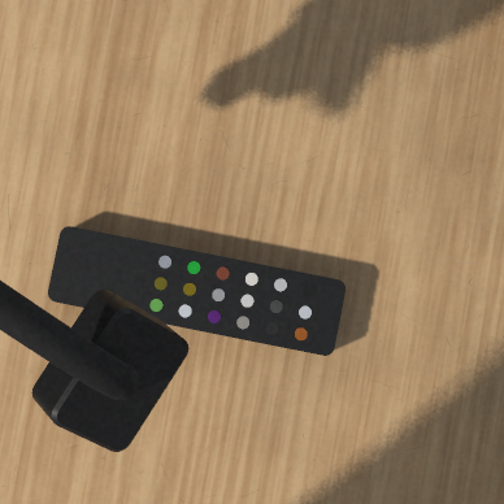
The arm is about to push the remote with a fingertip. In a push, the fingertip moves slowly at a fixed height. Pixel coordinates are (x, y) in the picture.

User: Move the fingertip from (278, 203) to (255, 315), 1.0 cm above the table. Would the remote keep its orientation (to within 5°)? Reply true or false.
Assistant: false
